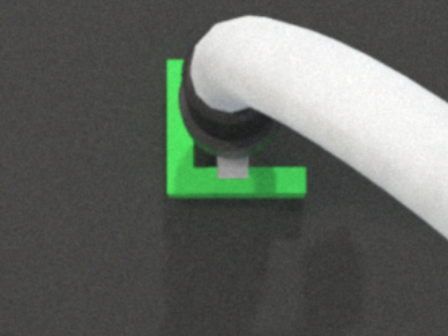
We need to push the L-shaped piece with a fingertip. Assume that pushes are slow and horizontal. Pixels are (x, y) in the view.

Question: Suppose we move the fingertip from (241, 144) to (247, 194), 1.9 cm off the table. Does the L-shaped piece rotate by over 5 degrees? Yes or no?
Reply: Yes
